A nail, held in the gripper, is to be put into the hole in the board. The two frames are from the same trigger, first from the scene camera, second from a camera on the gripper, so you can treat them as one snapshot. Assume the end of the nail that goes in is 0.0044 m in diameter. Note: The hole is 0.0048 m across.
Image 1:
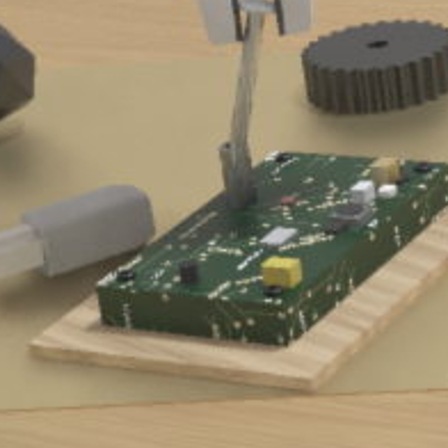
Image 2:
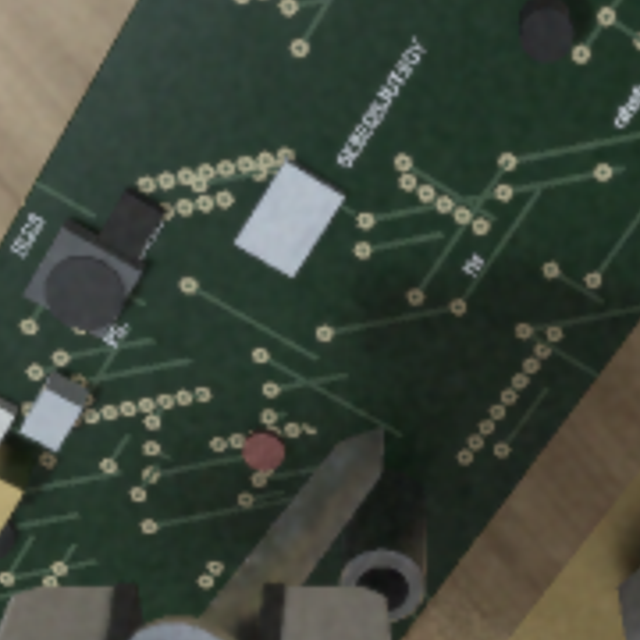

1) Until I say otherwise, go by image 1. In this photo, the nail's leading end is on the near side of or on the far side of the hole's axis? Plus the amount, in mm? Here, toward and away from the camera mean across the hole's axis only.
near side, 16 mm

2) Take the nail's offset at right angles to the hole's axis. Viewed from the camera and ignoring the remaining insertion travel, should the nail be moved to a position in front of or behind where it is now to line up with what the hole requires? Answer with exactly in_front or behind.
behind

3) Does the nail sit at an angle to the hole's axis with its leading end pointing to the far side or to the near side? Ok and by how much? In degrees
far side, 3 degrees

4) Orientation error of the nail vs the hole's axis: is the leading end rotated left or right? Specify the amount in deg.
left, 16 degrees
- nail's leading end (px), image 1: (234,166)
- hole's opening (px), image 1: (233,144)
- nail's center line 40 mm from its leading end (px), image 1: (256,12)
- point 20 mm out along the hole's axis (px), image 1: (221,69)
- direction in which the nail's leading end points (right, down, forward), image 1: [-0.13, 0.92, 0.37]
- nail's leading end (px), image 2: (380,431)
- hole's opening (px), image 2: (382,589)
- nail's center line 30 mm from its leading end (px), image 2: (253,598)
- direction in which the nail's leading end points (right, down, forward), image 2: [0.23, -0.44, 0.86]
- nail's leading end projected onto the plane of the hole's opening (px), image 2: (381,429)
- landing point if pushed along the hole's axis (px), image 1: (234,167)

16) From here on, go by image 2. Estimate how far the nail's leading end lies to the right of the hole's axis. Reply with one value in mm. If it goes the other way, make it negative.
-1

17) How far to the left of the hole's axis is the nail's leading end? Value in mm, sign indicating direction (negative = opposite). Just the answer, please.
+1
